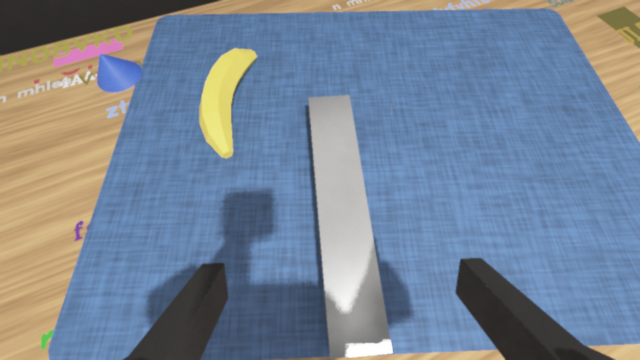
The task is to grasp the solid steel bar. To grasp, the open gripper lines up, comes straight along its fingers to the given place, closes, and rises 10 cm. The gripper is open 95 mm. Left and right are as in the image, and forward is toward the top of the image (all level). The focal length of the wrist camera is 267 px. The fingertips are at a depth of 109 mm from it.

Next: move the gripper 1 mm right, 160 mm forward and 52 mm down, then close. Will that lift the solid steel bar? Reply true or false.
false

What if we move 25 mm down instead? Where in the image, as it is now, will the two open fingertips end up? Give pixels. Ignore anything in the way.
(242, 284) and (433, 280)

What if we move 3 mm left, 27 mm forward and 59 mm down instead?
(255, 243) and (400, 240)
